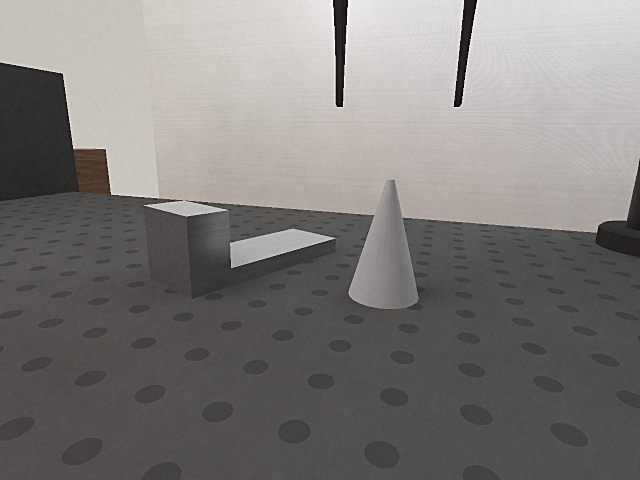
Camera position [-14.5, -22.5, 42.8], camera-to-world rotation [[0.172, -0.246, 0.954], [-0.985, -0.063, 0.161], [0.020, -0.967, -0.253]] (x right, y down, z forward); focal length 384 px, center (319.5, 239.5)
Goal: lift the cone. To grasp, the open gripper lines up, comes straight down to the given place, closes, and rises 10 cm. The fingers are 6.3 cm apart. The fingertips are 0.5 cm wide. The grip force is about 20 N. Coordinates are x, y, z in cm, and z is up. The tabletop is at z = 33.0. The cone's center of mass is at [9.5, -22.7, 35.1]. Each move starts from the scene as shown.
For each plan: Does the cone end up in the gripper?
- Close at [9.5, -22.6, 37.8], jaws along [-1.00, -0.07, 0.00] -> Yes.
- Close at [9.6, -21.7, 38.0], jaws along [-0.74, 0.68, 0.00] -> No.
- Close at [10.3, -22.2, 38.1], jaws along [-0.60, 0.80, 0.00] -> No.
